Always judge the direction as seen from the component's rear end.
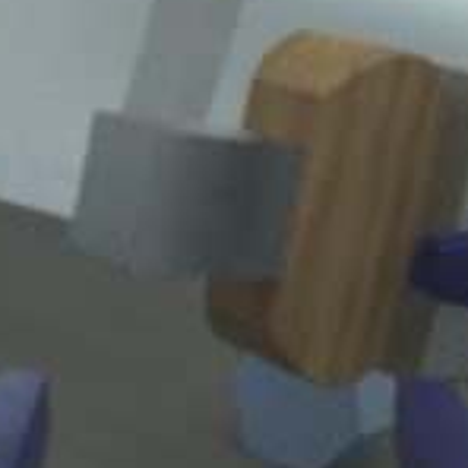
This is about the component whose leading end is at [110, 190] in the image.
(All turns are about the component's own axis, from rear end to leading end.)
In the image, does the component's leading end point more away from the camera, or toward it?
toward
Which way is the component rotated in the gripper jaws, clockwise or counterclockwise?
clockwise
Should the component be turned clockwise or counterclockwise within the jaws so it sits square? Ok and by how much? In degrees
counterclockwise, 7°
